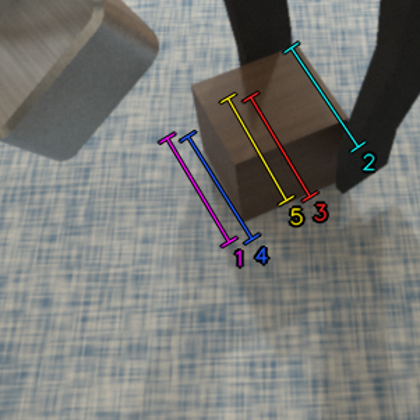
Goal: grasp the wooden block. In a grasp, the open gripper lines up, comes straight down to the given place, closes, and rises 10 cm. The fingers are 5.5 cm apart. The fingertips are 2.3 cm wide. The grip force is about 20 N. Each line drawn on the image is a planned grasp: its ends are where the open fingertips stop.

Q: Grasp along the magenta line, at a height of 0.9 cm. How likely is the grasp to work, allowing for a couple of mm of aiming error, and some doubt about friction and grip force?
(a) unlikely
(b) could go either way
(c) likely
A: a
